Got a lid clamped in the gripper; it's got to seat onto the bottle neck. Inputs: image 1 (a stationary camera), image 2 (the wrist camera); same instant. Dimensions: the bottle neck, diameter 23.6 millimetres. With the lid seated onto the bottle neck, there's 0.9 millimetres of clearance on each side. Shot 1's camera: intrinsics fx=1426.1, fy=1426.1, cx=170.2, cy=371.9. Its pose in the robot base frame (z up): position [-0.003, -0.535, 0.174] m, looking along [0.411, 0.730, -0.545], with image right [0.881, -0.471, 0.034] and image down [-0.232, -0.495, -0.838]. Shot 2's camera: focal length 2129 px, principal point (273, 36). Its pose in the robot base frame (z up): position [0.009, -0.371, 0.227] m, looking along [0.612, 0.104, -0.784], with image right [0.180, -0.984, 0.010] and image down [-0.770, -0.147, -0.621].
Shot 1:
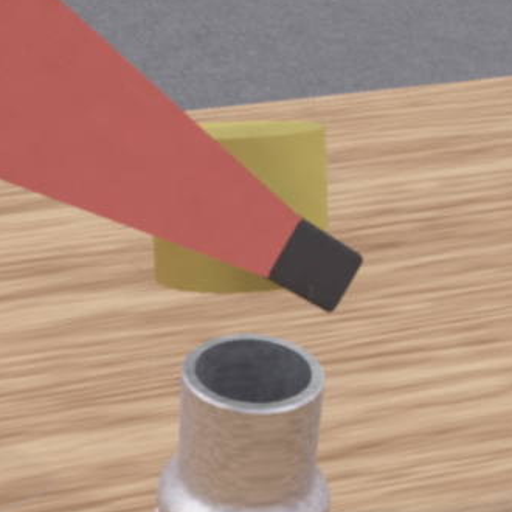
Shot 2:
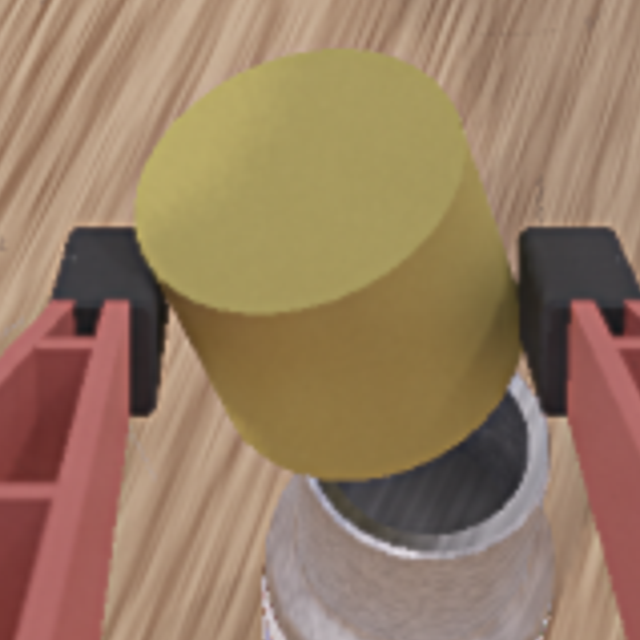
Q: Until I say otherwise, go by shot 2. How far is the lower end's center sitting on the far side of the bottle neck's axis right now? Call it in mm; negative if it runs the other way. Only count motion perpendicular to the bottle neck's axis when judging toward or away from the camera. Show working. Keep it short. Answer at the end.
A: Shot 2: lower end at (370, 346), bottle neck at (426, 439)
Shot 1: lower end at (241, 276), bottle neck at (253, 370)
Let g be the gap along the axis, d the offset away from shot 2's camera, and s the offset to the right in shot 2
s ≈ -6.0 mm
In shot 2 it looks 7.2 mm out along the axis: 0.47 g + 0.88 d + 0.03 s = 7.2
In shot 1 it looks 15.0 mm out along the axis: 0.84 g + 0.32 d - 0.44 s = 15.0
Solving: g = 14.5 mm, d = 0.7 mm
Answer: 0.7

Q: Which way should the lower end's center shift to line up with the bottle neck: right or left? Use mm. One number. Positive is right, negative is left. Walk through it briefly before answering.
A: Lower end at (370, 346), bottle neck at (426, 439)
Gap along the axis ≈ 14.5 mm
Pushed straight on, it lands at (363, 425)
Its miss has a component of 64.0 px left
Scale that way ≈ 10.66 px/mm
Offset = 64.0 / 10.66 = 6.0 mm
Answer: 6.0

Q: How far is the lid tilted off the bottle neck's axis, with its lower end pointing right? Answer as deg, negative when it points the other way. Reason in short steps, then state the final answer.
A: Lower end at (370, 346)
20 mm back along its center line: (308, 201)
If it were straight, that would be at (382, 221)
The difference has a component of 75.9 px left
At about 12.17 px/mm, that's 75.9 / 12.17 = 6.2 mm
Its tail end leans asin(6.2 / 20) = 18° that way, so its lower end points right
Answer: 18

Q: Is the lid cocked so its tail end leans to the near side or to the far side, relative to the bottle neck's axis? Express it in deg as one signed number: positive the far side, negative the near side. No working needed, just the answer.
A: 5

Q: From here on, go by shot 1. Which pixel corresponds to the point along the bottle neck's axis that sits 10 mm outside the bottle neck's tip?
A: (257, 317)

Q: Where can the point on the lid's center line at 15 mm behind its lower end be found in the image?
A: (238, 183)

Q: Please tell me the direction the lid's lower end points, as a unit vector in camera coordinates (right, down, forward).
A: [0.05, 0.97, 0.25]

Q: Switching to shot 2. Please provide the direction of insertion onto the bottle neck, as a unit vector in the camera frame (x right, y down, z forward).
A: [-0.01, 0.62, 0.78]

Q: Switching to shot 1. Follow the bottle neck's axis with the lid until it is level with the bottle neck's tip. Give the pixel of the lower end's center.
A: (236, 351)

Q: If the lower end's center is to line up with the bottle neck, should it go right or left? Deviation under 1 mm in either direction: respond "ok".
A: right

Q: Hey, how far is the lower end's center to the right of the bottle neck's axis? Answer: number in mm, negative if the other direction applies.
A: -3.0
